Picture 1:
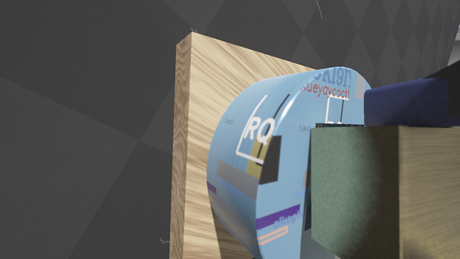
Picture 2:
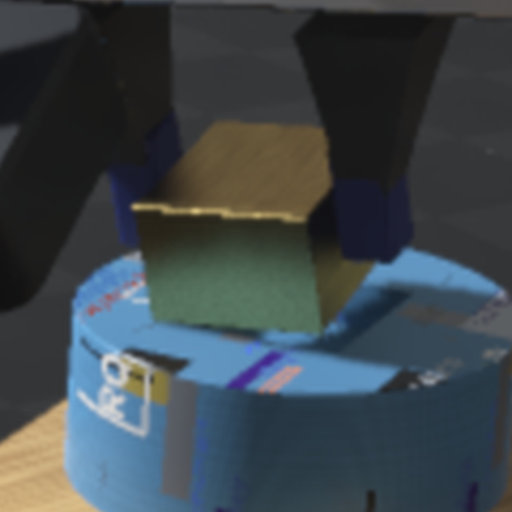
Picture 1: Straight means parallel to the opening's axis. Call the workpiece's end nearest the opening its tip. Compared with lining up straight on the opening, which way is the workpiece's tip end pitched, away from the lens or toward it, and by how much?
Away from the lens, 15°
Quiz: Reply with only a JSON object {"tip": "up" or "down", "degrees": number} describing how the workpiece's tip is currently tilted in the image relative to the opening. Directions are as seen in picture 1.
{"tip": "down", "degrees": 3}
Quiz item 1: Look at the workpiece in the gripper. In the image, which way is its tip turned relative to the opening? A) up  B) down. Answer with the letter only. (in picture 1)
B
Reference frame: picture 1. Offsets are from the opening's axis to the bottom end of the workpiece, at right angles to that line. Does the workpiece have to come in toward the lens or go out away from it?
out
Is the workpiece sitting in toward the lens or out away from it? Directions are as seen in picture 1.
in
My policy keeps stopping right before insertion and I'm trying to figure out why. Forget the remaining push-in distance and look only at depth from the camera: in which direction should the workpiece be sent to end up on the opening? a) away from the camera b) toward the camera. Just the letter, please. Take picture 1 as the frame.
a
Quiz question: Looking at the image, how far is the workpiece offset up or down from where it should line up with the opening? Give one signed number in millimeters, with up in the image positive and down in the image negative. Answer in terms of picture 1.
-1 mm
